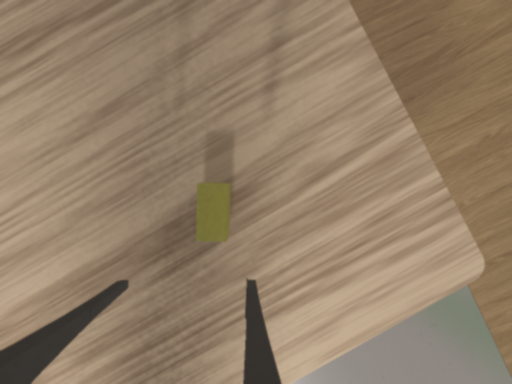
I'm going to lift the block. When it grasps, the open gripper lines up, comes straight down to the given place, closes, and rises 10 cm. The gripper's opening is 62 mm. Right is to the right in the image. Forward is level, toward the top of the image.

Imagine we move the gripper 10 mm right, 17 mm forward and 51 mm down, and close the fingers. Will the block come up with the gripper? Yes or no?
Yes
